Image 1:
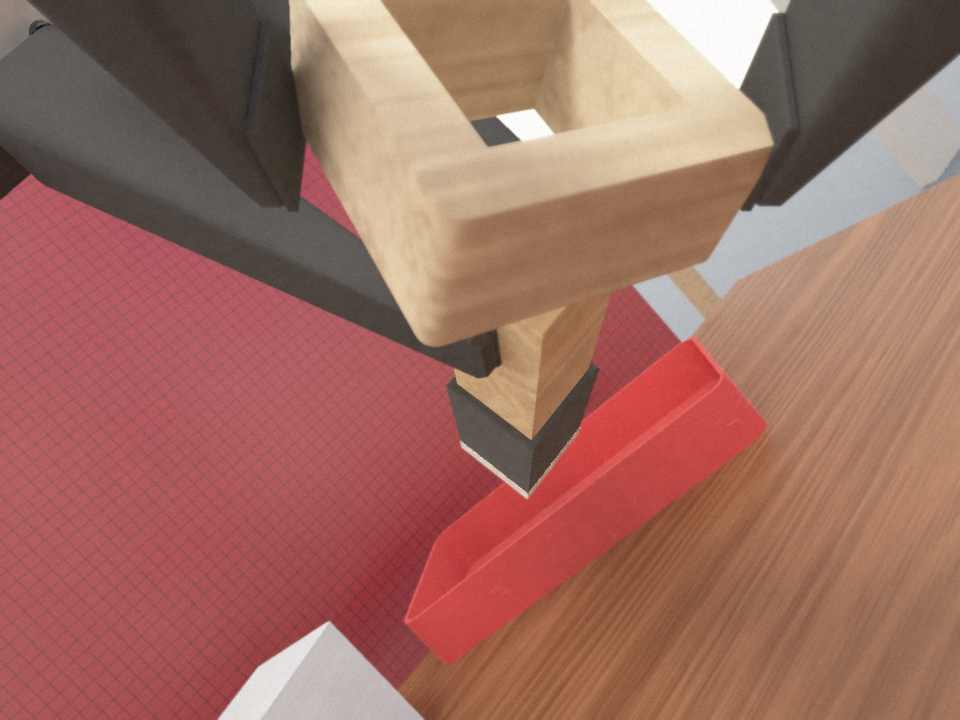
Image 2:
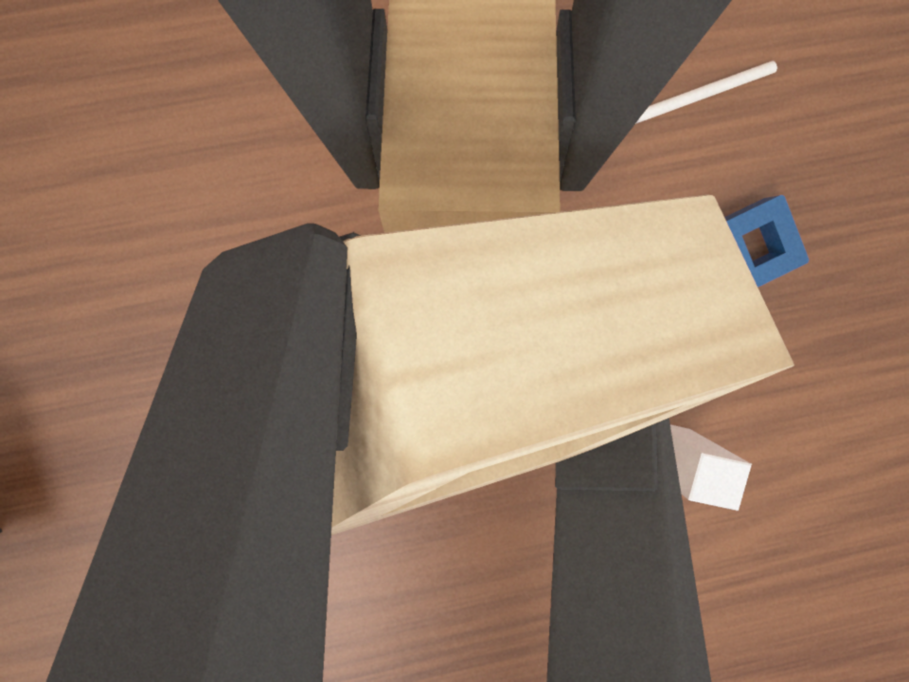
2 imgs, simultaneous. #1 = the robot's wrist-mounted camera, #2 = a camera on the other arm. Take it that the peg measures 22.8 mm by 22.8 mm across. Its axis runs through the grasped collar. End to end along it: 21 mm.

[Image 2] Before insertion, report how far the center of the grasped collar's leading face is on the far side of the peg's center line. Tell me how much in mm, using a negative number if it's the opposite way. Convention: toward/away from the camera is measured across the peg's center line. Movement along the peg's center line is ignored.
-5.7

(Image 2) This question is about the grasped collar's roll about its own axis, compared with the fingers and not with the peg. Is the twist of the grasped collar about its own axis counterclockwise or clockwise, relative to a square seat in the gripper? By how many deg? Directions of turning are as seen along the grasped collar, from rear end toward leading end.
30° counterclockwise

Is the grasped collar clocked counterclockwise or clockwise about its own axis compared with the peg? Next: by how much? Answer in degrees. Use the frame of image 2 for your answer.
24° clockwise

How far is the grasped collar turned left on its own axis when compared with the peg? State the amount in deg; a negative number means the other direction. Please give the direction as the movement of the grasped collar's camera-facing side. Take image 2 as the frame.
-24

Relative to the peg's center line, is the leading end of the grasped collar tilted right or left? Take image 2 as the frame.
left

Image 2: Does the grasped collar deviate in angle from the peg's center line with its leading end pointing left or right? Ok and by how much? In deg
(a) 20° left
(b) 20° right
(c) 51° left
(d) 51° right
a

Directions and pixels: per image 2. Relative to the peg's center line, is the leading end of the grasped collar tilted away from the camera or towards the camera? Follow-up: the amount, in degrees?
0°
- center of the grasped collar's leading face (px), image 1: (499, 184)
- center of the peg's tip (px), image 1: (529, 241)
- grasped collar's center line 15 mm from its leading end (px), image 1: (522, 97)
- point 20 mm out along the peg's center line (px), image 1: (532, 166)
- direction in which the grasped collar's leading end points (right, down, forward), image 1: [-0.18, 0.57, 0.80]
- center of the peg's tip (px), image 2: (468, 246)
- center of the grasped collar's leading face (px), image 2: (467, 305)
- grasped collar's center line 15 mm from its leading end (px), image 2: (506, 414)
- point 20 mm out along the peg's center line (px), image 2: (466, 385)
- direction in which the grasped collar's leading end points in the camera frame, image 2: [-0.32, -0.92, 0.24]
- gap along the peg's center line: 10.6 mm
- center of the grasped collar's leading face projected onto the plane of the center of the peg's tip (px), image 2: (468, 230)
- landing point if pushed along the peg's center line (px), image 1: (500, 222)
